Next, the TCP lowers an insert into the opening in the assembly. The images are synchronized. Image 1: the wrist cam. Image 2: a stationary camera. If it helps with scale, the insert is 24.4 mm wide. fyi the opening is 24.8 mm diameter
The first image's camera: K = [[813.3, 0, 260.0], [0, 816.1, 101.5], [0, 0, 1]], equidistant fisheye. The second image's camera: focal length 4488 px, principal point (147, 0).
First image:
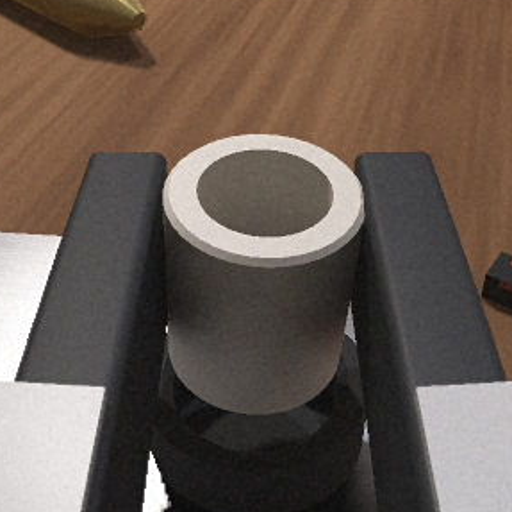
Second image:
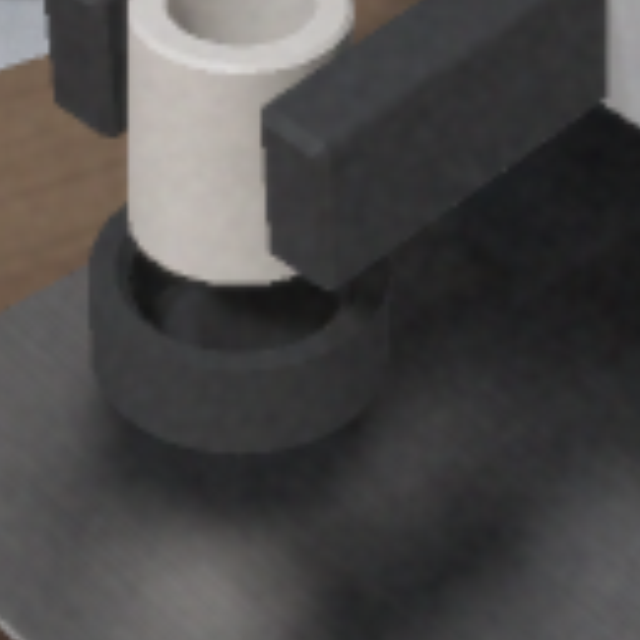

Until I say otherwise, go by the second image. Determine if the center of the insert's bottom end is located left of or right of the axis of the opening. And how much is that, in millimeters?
0.0 mm
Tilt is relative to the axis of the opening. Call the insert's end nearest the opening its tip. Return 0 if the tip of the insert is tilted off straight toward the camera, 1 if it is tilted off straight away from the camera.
0
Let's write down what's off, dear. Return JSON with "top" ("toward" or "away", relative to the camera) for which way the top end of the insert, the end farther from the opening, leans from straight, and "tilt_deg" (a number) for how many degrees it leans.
{"top": "away", "tilt_deg": 4.7}
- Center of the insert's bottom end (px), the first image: (254, 344)
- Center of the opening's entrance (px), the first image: (255, 378)
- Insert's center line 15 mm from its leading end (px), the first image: (259, 271)
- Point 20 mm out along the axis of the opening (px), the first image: (254, 279)
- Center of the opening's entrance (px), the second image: (239, 267)
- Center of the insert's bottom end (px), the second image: (238, 217)
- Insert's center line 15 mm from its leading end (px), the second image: (239, 106)
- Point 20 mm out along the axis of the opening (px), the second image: (238, 130)
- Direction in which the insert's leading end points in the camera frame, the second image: [0.00, 0.83, 0.56]
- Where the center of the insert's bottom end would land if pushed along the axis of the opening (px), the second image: (239, 267)
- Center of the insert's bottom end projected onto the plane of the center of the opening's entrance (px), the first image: (255, 378)
